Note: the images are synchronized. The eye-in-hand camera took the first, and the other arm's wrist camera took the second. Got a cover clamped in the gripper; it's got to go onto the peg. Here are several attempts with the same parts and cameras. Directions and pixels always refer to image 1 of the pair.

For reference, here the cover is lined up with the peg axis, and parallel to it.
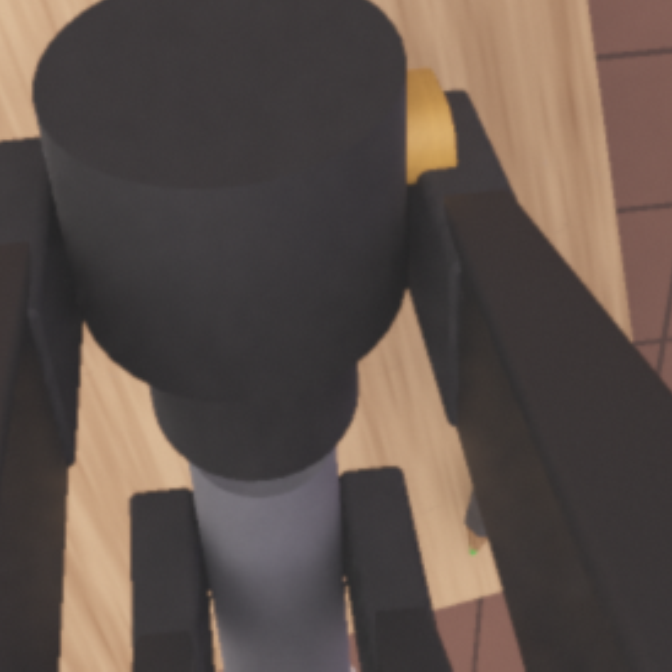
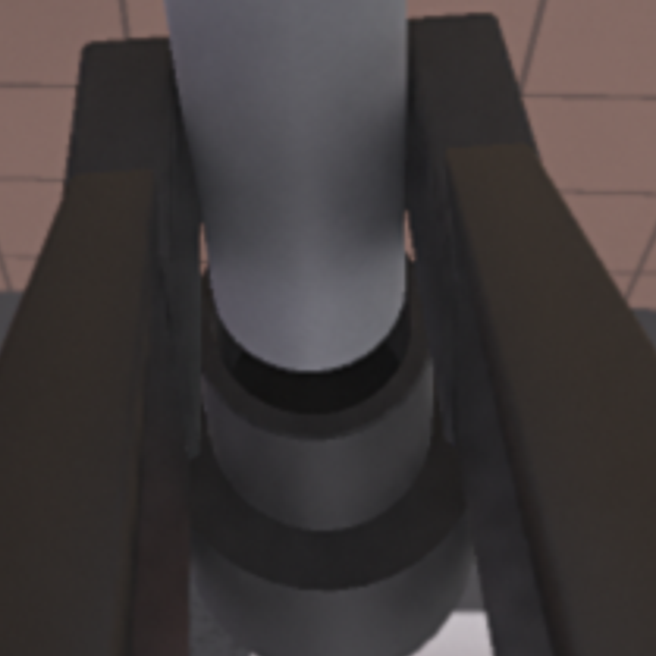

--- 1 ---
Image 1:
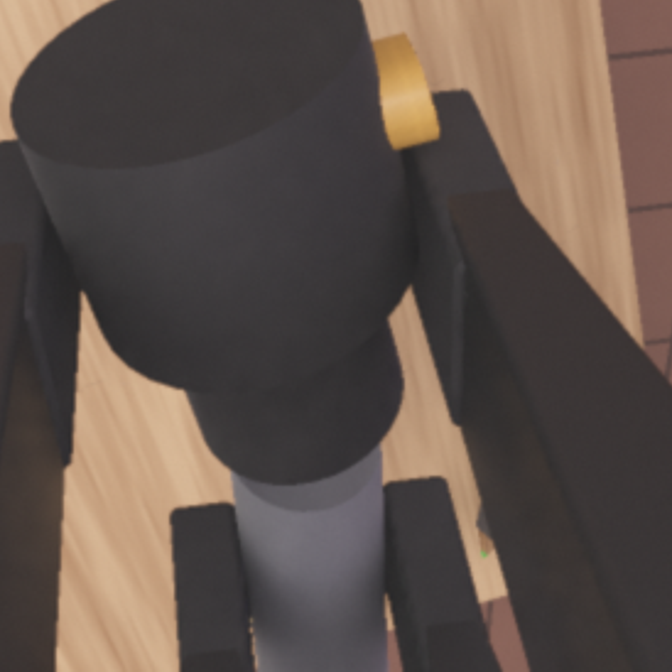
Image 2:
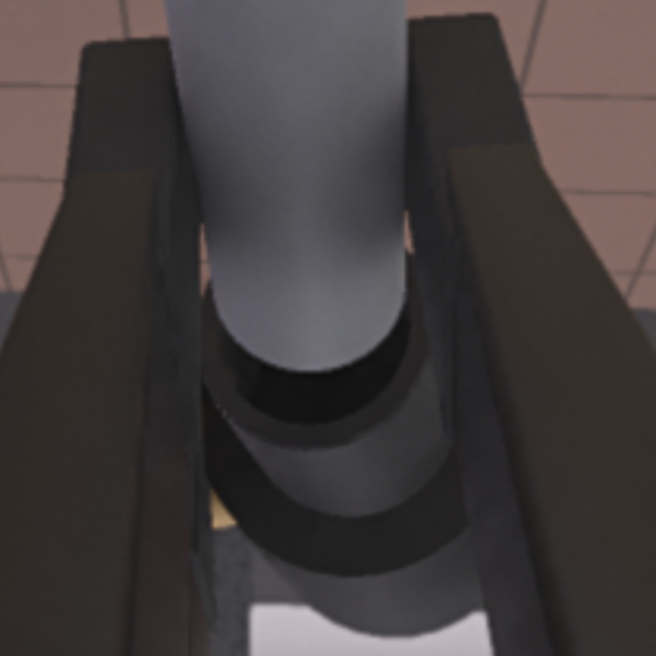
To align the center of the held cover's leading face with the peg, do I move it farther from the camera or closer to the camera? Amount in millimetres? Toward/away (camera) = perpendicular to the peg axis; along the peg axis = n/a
0 mm
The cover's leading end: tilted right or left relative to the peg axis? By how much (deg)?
right, 10°
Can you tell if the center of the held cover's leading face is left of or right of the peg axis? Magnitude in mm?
0 mm
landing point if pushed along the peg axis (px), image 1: [303, 437]

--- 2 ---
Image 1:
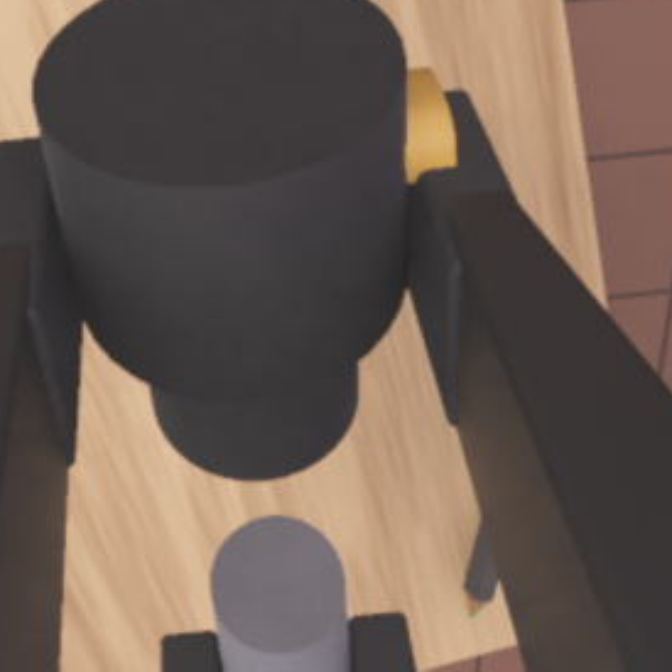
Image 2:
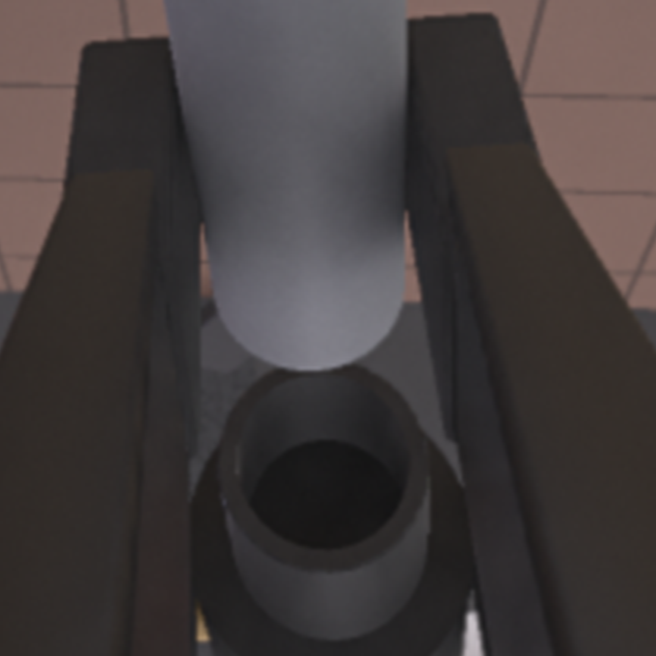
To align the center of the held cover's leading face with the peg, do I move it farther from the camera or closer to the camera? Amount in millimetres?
0 mm
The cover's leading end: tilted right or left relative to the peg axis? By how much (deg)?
0°
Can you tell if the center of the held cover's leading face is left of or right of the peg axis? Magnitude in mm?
0 mm
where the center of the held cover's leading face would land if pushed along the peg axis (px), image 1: [277, 579]
